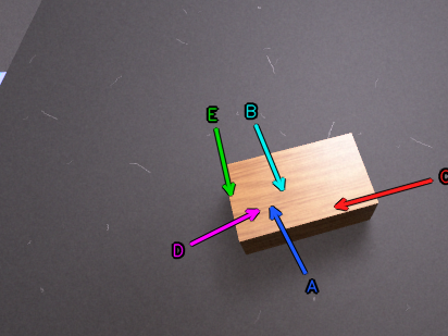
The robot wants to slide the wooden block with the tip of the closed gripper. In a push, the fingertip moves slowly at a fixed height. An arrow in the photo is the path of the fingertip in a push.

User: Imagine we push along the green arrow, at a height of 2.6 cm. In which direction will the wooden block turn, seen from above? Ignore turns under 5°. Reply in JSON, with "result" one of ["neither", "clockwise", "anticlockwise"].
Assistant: {"result": "anticlockwise"}
